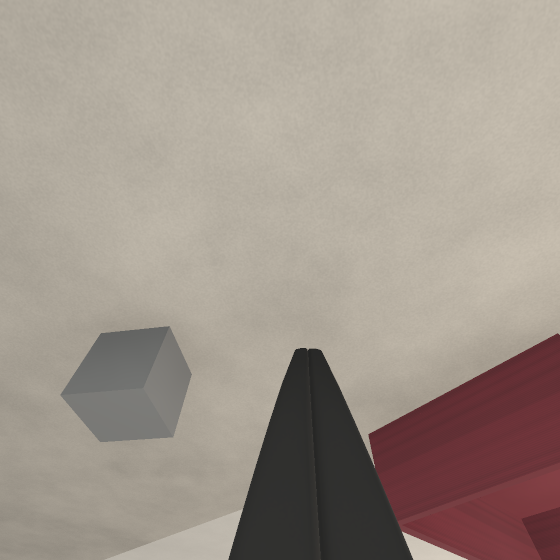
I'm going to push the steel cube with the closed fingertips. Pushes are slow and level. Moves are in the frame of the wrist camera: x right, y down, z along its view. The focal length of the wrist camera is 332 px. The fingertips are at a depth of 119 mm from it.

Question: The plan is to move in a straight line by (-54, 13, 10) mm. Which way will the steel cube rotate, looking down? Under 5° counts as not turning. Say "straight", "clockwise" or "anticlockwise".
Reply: clockwise

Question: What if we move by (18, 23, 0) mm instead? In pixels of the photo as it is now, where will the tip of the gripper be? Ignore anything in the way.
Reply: (356, 419)

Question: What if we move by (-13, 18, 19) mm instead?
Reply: (272, 388)

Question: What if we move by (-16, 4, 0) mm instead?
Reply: (261, 367)

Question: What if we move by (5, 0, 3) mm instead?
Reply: (321, 354)
